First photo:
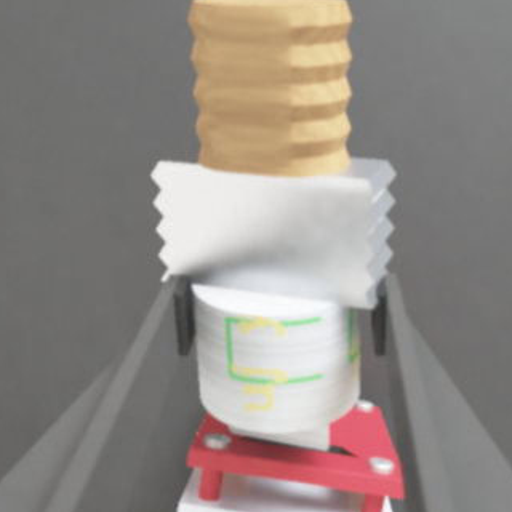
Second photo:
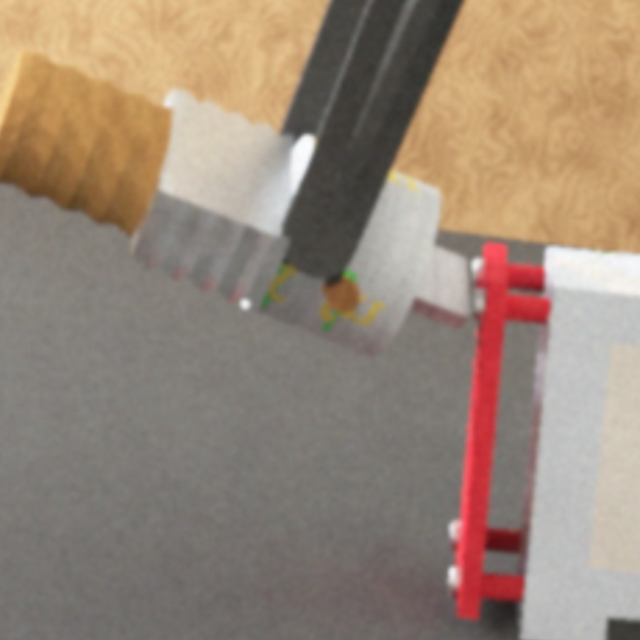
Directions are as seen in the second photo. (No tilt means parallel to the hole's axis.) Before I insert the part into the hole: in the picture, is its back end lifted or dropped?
Lifted
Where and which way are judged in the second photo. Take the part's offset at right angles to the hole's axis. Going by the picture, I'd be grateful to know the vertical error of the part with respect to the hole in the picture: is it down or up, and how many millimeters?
Up, 7.9 mm
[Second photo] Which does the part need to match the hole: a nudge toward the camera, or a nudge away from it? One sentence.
It needs a nudge away from the camera.
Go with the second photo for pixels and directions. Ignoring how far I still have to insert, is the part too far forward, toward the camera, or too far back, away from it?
It's too far forward.
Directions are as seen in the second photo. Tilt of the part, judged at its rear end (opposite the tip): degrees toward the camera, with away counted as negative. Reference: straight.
13°
